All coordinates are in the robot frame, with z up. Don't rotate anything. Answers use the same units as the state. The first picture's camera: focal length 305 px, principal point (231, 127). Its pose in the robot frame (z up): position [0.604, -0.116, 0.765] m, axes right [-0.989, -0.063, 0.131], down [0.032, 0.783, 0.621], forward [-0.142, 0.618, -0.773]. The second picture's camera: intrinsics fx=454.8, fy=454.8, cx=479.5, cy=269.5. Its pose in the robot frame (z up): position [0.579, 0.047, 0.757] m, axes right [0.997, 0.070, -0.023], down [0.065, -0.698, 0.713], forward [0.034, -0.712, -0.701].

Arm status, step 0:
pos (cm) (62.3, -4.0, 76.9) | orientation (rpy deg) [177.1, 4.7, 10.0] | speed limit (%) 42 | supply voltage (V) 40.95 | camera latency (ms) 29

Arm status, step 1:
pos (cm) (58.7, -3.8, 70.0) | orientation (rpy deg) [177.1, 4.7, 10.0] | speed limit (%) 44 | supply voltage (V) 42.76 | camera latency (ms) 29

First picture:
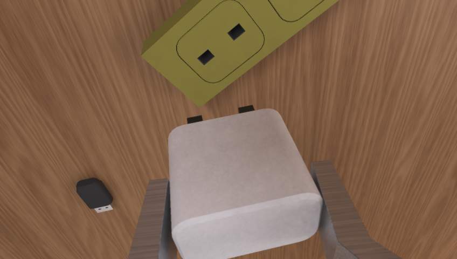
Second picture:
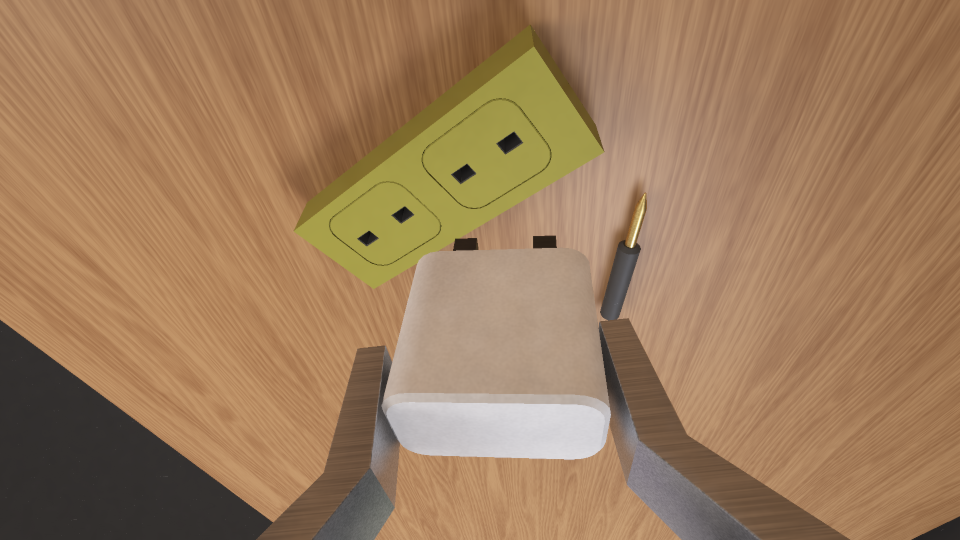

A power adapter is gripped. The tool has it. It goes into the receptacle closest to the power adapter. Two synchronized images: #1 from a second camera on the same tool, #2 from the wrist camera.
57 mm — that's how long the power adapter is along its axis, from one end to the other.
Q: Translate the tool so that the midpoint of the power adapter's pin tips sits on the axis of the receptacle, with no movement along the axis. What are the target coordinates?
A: (58.1, -4.6, 70.0)

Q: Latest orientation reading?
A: [177.1, 4.7, 10.0]

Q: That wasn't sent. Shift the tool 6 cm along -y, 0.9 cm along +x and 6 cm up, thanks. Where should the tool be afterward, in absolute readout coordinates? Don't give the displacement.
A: (59.6, -9.8, 76.0)
